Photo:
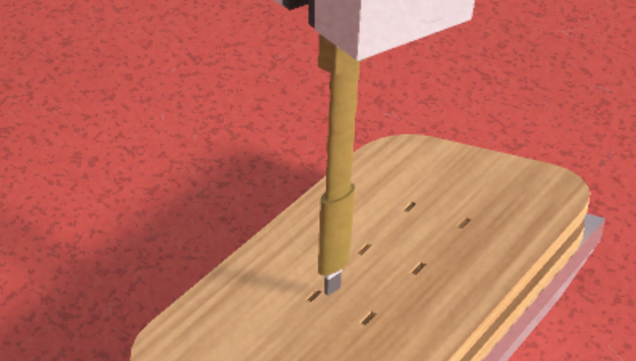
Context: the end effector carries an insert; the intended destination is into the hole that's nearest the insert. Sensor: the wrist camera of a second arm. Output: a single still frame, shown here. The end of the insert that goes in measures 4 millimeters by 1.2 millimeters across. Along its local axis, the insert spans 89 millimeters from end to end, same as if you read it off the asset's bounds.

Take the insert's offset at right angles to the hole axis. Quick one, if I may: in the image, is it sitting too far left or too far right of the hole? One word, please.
right
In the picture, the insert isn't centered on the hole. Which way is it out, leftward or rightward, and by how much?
Rightward, 4.2 mm
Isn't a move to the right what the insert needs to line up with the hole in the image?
No
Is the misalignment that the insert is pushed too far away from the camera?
No
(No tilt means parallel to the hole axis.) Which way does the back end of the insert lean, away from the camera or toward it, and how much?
Toward the camera, 5 degrees.
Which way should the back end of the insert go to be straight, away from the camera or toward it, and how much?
Away from the camera, 5 degrees.
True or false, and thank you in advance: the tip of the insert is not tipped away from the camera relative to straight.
False
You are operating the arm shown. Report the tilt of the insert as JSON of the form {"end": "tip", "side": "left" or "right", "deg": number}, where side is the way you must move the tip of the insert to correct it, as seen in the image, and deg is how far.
{"end": "tip", "side": "right", "deg": 6}
